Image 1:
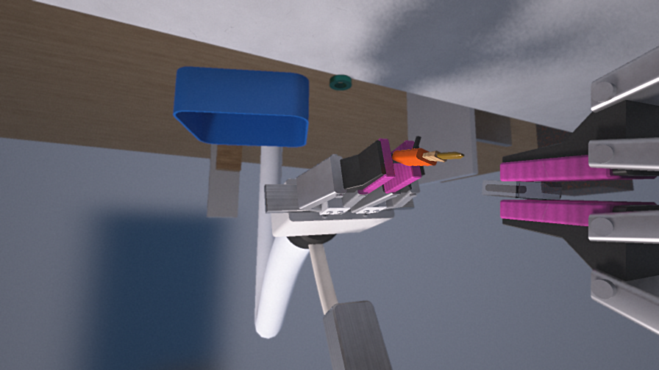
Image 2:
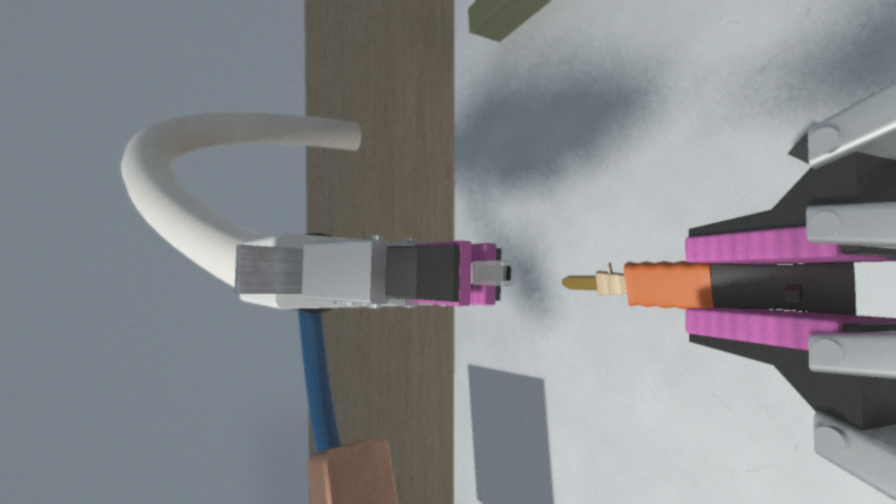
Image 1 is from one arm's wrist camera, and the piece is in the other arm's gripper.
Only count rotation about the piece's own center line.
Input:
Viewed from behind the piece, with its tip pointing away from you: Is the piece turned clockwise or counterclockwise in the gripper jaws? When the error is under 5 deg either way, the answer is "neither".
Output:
counterclockwise
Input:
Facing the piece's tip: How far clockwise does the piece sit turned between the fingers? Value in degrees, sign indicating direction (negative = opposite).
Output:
17
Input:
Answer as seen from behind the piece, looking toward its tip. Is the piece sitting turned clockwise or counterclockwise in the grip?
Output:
counterclockwise
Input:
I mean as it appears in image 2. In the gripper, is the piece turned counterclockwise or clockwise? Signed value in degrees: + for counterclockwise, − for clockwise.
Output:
17
